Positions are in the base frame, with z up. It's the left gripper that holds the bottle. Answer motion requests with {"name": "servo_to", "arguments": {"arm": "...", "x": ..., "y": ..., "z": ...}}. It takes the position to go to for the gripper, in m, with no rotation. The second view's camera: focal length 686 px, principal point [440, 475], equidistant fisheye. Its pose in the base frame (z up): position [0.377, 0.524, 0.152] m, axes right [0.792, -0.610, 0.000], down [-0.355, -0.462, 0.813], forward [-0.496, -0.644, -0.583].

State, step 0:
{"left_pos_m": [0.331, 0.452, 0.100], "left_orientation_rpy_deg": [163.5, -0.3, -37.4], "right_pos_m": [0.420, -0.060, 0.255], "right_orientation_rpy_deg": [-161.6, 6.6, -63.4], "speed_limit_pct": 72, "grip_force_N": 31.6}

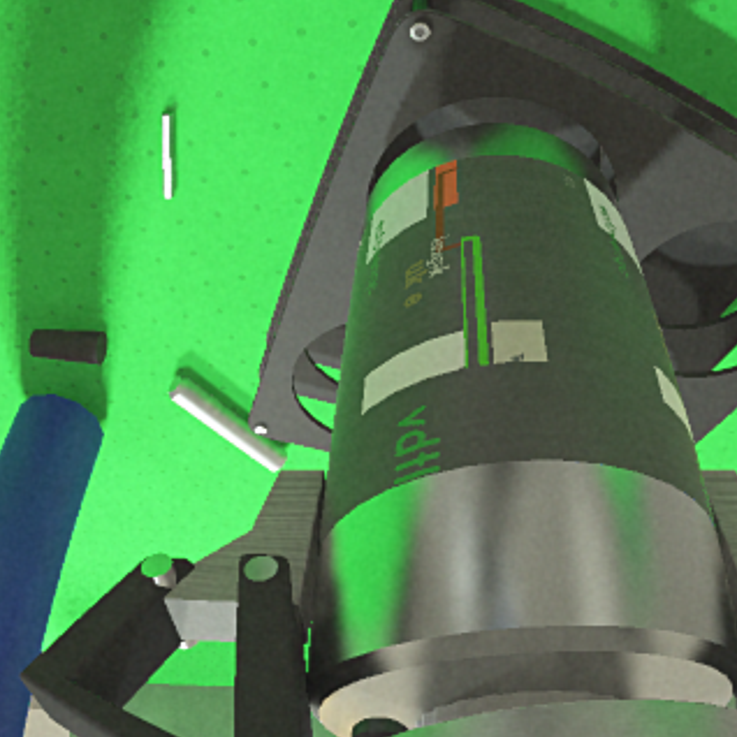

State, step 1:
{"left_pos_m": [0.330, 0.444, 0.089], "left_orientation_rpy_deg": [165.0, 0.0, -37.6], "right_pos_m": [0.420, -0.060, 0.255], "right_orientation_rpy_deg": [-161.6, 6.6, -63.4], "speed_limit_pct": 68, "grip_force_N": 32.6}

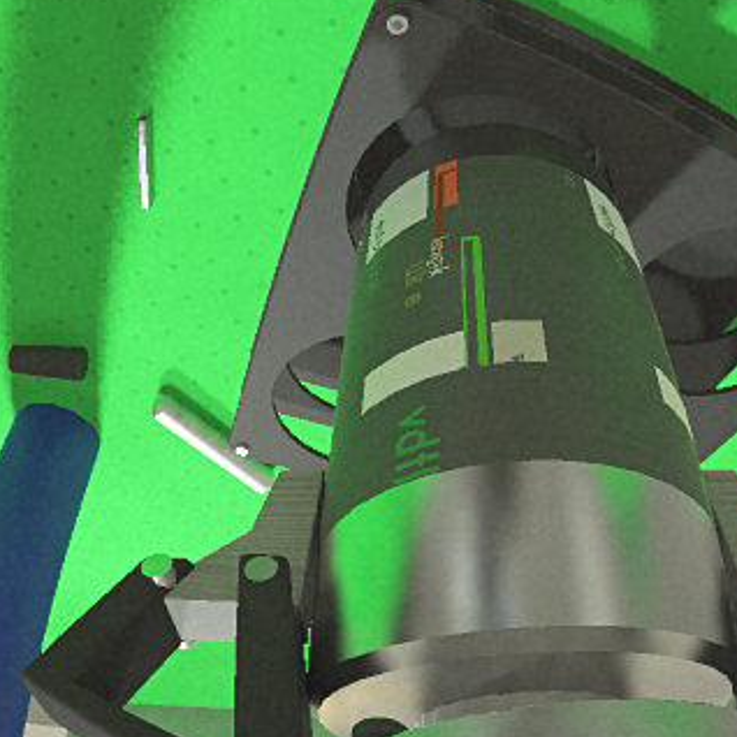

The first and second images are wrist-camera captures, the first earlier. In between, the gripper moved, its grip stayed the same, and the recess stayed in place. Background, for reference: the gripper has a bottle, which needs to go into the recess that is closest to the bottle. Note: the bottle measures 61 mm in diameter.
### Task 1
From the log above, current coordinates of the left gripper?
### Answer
[0.330, 0.444, 0.089]
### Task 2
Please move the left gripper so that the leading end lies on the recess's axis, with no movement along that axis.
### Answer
{"name": "servo_to", "arguments": {"arm": "left", "x": 0.328, "y": 0.445, "z": 0.089}}
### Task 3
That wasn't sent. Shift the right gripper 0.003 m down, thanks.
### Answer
{"name": "servo_to", "arguments": {"arm": "right", "x": 0.420, "y": -0.060, "z": 0.252}}
